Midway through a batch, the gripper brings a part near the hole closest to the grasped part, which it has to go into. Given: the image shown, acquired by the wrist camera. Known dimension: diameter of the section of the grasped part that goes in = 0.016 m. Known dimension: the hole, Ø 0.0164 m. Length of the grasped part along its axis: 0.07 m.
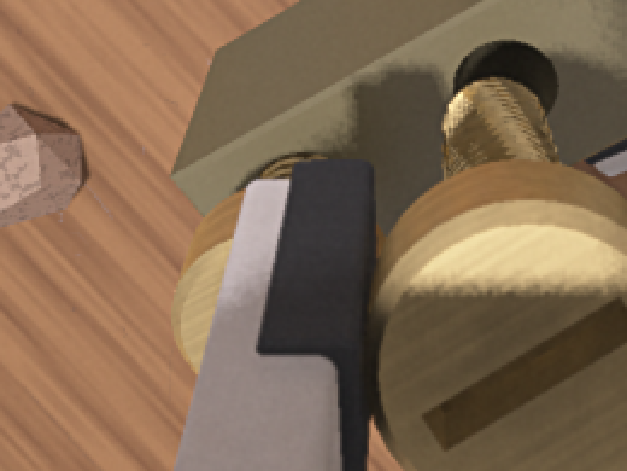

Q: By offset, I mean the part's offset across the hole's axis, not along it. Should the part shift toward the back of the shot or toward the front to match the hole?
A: Toward the front
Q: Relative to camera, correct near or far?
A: Near
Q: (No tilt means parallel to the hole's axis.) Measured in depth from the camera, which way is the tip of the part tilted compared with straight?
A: Away from the camera
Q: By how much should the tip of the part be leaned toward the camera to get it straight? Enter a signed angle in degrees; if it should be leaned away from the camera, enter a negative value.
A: 15.5°
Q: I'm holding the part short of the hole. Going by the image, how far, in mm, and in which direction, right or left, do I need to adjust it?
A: 2 mm, right
